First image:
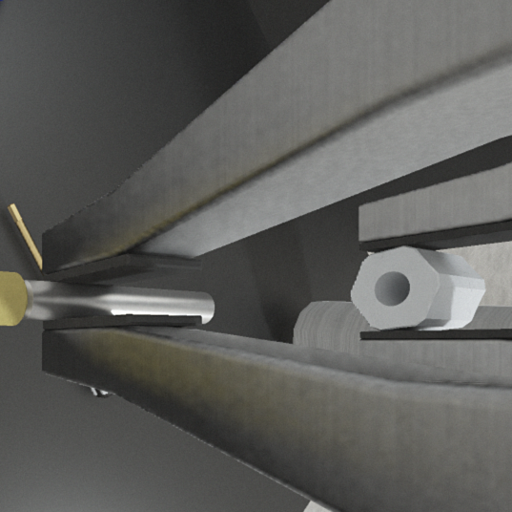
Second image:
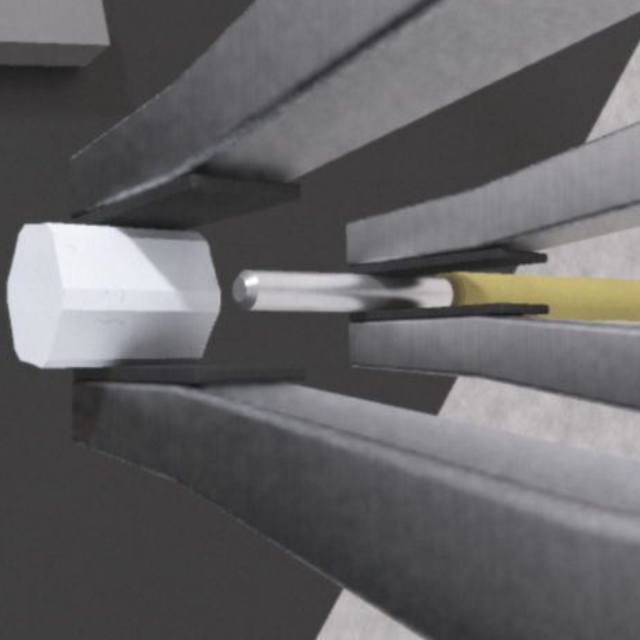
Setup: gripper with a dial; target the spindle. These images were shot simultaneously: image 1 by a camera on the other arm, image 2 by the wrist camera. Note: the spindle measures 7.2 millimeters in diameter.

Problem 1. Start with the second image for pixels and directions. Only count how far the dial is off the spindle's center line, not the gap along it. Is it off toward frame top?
No
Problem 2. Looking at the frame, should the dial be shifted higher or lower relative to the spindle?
Higher
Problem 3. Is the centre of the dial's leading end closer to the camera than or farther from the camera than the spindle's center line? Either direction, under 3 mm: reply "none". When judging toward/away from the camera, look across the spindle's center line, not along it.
closer
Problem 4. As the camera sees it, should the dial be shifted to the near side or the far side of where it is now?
the far side
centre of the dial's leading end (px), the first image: [391, 288]
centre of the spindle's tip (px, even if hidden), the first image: [206, 308]
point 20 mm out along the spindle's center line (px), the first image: [263, 311]
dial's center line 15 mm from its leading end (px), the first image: [425, 292]
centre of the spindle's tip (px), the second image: [239, 289]
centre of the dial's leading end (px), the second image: [182, 297]
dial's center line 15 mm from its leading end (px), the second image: [80, 295]
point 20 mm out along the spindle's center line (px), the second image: [140, 287]
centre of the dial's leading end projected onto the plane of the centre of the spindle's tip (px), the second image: [345, 301]
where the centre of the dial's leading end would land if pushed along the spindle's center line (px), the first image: [313, 281]
